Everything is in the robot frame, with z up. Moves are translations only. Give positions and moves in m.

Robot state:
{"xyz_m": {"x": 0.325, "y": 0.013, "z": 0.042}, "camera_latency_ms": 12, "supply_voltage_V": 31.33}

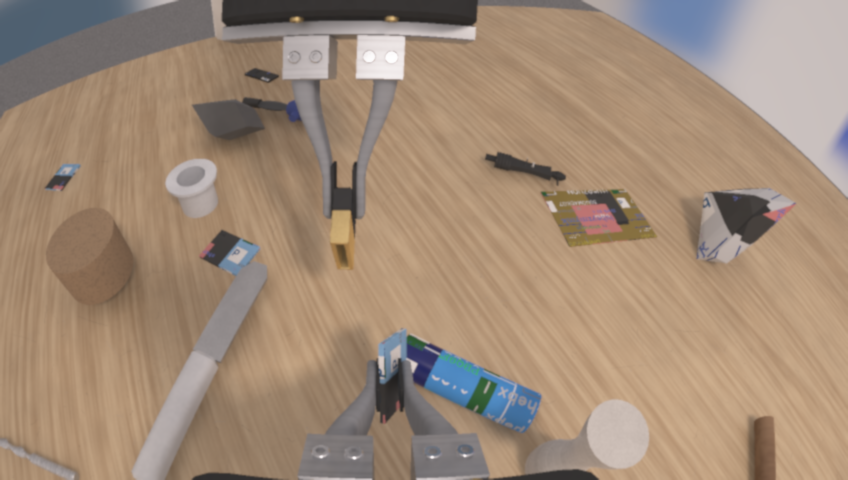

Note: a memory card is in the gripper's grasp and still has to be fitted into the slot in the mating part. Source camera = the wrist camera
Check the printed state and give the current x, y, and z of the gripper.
{"x": 0.325, "y": 0.013, "z": 0.042}
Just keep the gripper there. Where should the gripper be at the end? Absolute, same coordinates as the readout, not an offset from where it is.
{"x": 0.325, "y": 0.013, "z": 0.042}
